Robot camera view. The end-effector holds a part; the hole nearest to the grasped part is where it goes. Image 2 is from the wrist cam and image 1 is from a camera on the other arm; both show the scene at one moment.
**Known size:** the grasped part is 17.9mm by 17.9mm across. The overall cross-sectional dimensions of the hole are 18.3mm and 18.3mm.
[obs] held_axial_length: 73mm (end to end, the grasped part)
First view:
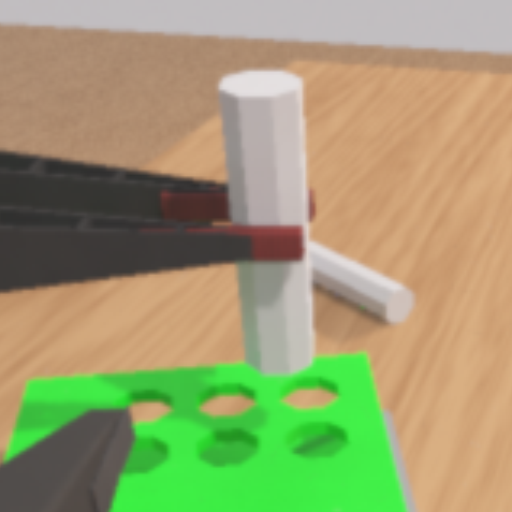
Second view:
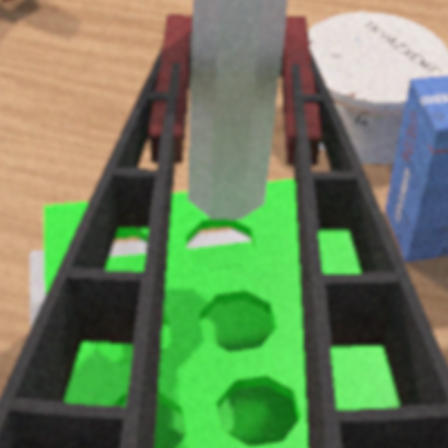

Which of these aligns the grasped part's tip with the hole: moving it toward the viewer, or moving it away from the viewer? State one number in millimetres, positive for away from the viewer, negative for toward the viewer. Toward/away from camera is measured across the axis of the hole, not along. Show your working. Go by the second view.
The second view: tip at (226, 191), hole at (220, 242)
The first view: tip at (280, 356), hole at (316, 439)
Let g be the gap along the axis, d the offset away from the second view's camera, and s the offset to the right in the second view
s ≈ 1.4 mm
In the second view it looks 12.2 mm out along the axis: 0.65 g + 0.76 d = 12.2
In the first view it looks 23.2 mm out along the axis: 0.82 g - 0.06 d - 0.57 s = 23.2
Solving: g = 28.6 mm, d = -8.4 mm
So: 8.4
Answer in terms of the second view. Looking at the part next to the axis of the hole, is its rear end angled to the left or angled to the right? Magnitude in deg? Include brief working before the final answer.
Tip at (226, 191)
30 mm back along its center line: (233, 89)
If it were straight, that would be at (227, 90)
The difference has a component of 6.5 px to the right
At about 4.75 px/mm, that's 6.5 / 4.75 = 1.4 mm
Its rear end leans asin(1.4 / 30) = 3° that way, so its tip points to the left
So: 3 deg right
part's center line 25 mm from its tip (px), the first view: (274, 274)
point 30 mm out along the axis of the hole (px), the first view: (311, 350)
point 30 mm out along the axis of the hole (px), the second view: (220, 162)
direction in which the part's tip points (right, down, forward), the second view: [-0.07, 0.83, 0.56]
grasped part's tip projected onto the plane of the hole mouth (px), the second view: (226, 267)
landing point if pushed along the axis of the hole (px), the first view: (286, 442)
